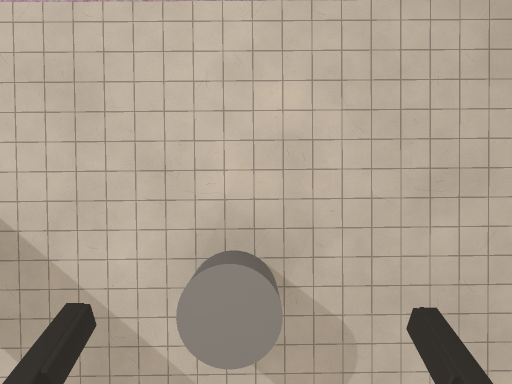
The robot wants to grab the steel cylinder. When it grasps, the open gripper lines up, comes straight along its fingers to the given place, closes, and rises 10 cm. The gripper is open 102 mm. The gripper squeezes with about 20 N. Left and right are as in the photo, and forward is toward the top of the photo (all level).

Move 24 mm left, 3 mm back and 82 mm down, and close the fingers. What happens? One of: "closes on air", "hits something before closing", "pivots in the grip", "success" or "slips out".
slips out
